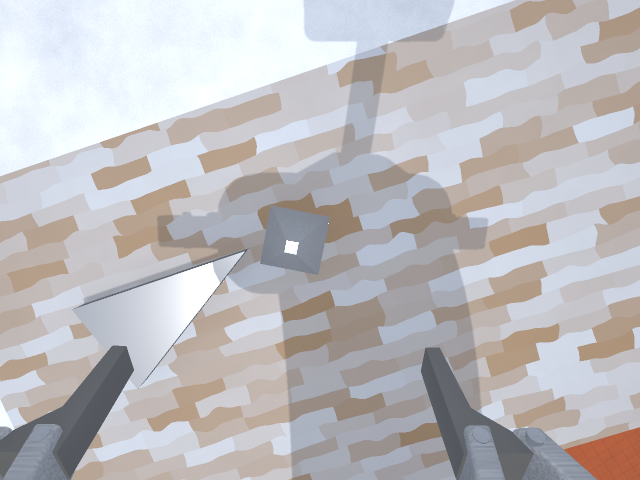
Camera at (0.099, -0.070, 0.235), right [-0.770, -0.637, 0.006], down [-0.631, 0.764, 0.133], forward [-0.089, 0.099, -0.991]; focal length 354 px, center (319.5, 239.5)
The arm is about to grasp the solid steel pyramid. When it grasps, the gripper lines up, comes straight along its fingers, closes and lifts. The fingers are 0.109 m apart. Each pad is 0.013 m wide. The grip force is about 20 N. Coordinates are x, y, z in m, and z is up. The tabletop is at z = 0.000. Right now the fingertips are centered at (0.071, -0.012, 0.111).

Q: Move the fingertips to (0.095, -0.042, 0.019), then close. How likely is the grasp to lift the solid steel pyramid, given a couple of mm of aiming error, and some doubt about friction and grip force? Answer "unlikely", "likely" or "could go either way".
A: could go either way

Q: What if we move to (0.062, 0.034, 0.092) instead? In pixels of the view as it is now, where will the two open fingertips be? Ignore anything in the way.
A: (108, 427) and (356, 428)

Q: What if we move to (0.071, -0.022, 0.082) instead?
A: (175, 313) and (418, 315)

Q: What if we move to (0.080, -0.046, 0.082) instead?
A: (192, 261) and (439, 262)

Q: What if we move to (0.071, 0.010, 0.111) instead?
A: (95, 401) and (383, 402)

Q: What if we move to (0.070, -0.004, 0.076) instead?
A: (159, 338) and (390, 339)

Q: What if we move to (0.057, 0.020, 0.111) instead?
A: (110, 442) and (393, 443)

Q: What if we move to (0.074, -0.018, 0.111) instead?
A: (132, 341) and (426, 343)
